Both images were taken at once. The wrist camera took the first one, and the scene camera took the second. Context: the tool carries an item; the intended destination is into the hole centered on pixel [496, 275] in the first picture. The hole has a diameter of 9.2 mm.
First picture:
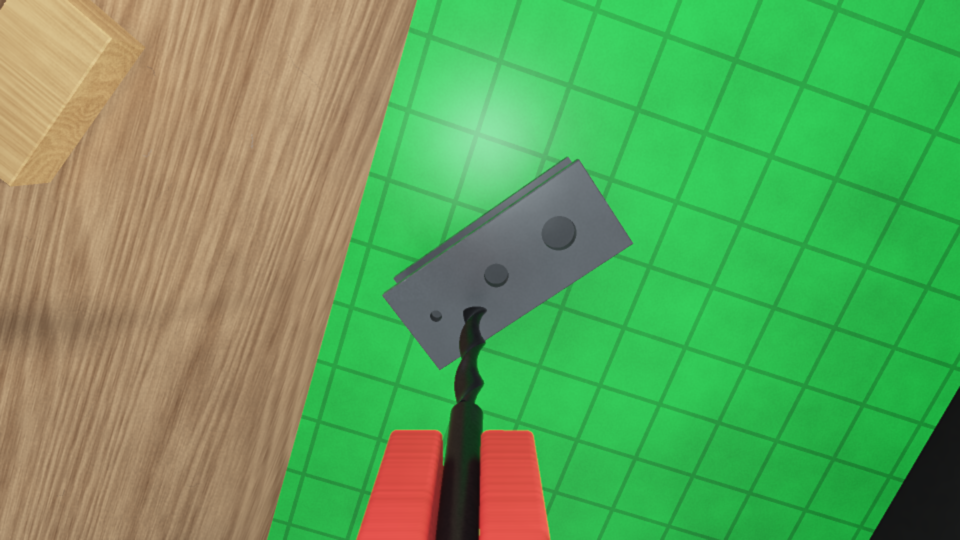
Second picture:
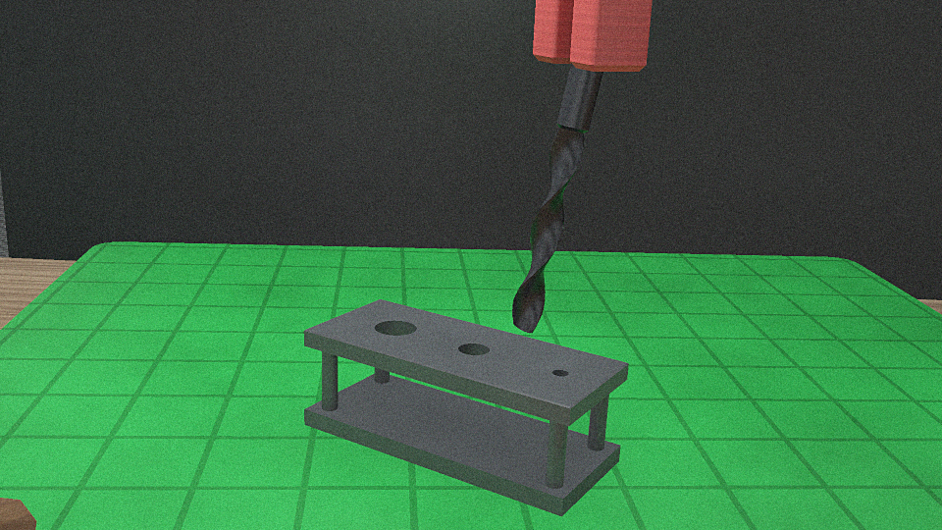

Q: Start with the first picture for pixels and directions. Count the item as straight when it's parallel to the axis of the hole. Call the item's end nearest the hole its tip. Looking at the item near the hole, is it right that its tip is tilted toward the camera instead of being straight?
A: Yes
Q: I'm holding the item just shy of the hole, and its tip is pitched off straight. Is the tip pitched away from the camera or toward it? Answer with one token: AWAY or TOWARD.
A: TOWARD
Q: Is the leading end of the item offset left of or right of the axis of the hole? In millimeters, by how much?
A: left, 7.9 mm
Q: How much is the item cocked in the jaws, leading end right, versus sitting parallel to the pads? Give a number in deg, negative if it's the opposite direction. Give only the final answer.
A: 1
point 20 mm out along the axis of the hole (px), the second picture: (477, 283)
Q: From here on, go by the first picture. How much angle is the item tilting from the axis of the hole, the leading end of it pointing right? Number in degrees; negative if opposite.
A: 1
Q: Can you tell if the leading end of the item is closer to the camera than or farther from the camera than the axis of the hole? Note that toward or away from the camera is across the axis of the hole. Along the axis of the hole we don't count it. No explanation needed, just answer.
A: farther
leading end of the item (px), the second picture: (522, 327)
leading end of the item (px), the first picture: (475, 311)
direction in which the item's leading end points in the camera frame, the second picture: [-0.22, 0.95, 0.23]
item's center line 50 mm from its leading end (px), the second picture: (565, 156)
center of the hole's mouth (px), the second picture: (473, 349)
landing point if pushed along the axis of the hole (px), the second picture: (521, 354)
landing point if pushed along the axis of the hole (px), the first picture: (475, 304)
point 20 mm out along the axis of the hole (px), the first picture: (497, 290)
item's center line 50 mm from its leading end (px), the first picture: (468, 395)
